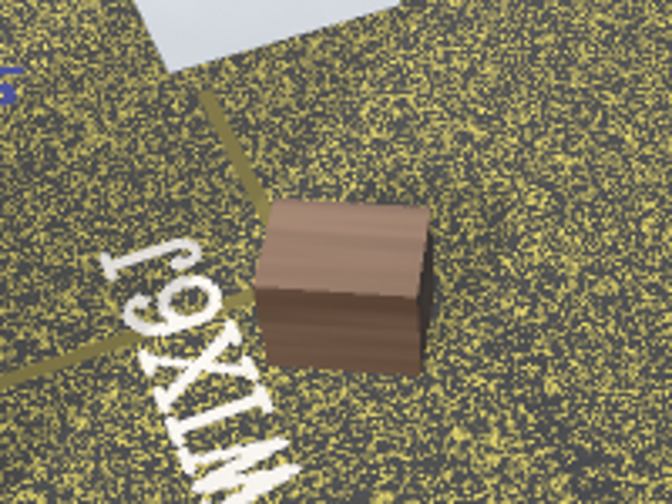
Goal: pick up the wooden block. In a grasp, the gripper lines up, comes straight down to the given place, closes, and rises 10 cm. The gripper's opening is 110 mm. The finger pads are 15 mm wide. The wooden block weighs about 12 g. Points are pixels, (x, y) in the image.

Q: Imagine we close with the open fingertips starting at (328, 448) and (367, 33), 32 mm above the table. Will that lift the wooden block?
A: No.
